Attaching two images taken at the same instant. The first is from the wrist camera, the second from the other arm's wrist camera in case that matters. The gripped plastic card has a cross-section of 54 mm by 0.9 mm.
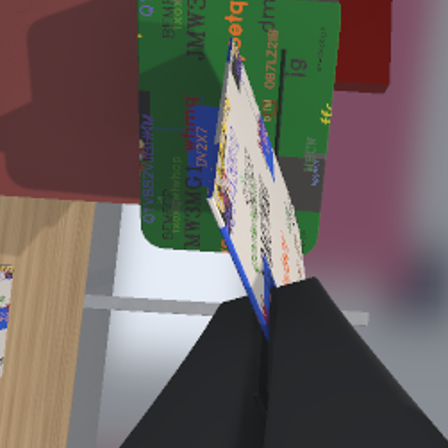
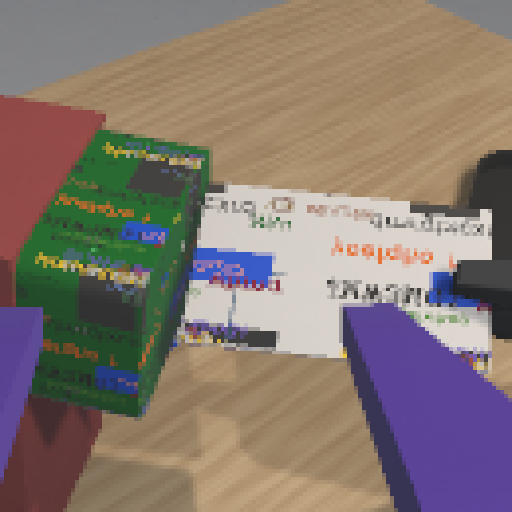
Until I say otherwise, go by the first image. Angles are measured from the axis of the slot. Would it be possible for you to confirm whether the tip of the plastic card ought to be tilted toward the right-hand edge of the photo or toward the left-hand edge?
It ought to be tilted toward the right-hand edge.
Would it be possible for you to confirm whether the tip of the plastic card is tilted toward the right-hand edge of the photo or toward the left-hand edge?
It is tilted toward the left-hand edge.
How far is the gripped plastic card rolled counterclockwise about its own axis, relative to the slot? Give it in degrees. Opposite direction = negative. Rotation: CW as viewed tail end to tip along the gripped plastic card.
22
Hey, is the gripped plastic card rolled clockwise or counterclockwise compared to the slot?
counterclockwise
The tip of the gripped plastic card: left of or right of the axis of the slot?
left
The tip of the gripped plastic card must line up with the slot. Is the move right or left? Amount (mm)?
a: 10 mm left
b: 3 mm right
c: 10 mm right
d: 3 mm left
b
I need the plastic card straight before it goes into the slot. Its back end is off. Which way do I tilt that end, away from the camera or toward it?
Toward the camera.
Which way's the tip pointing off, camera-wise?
Toward the camera.
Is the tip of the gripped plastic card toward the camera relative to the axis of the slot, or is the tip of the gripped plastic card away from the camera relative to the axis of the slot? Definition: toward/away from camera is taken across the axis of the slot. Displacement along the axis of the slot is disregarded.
toward
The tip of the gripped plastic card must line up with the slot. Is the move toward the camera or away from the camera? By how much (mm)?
away, 5 mm
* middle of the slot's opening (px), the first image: (276,149)
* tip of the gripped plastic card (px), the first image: (266,135)
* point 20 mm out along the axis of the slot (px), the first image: (276,174)
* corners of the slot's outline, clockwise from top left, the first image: (281,53), (286,53), (272,235), (268,235)
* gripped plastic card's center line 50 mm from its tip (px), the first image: (270,230)
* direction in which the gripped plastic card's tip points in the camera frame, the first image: [-0.04, -0.47, 0.88]
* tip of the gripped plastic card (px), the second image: (193,258)
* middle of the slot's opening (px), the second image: (183,237)
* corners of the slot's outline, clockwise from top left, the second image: (205,187), (204,191), (159,292), (159,289)
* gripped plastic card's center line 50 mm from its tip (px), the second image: (367,276)
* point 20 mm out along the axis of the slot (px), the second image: (250,250)
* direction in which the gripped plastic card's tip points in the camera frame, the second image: [-0.99, -0.10, 0.12]
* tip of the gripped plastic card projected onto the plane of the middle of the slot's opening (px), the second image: (178,255)
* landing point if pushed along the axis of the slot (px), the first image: (266,130)
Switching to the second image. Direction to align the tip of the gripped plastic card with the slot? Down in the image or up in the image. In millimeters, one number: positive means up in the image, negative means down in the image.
6
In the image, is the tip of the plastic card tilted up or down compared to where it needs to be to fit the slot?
down
